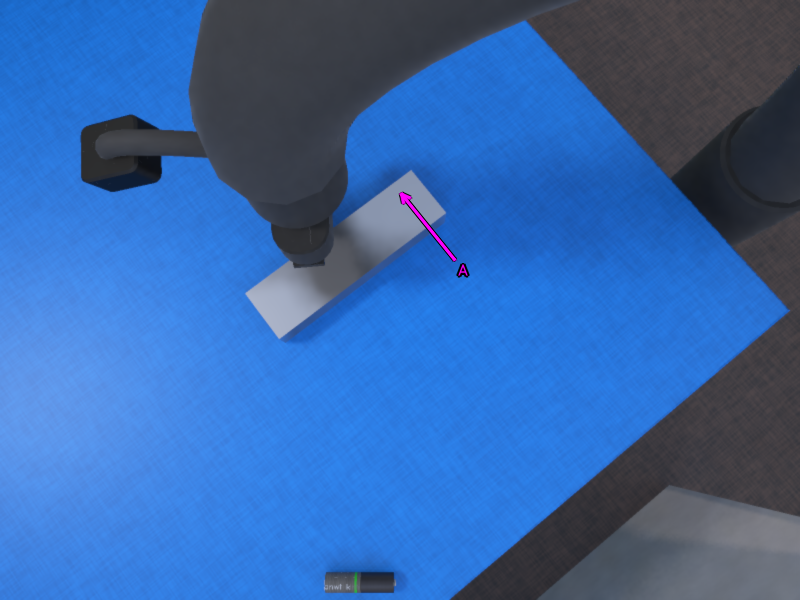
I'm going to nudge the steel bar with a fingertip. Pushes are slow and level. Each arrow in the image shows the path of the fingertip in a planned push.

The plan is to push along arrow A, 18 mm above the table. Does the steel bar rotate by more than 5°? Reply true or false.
true
